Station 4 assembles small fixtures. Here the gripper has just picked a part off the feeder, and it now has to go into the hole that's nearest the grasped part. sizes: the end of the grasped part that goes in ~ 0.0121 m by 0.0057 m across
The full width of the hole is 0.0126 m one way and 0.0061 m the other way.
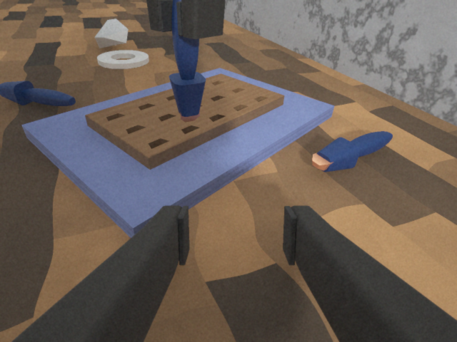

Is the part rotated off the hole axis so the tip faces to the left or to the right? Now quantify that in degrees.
0 degrees
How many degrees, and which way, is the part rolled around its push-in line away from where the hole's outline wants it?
23° clockwise.
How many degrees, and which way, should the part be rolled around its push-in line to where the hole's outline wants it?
23° counterclockwise.
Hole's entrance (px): (189, 129)
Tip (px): (189, 120)
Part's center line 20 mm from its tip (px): (187, 89)
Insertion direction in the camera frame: [-0.04, 0.81, 0.59]
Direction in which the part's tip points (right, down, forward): [-0.05, 0.78, 0.63]
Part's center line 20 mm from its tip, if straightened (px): (187, 88)
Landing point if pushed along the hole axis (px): (189, 129)
